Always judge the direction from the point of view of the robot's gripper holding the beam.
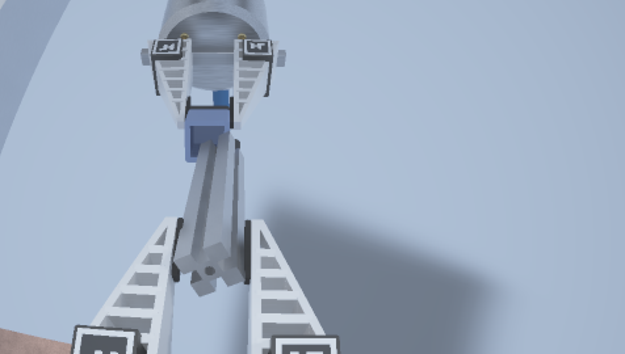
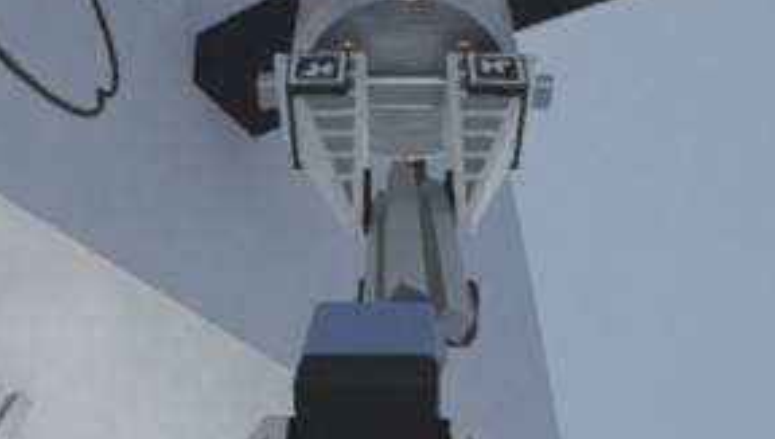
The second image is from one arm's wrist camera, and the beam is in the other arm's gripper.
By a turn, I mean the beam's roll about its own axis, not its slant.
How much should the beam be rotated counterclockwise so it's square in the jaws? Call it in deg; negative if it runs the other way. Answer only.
-28
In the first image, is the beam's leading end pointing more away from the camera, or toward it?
Away
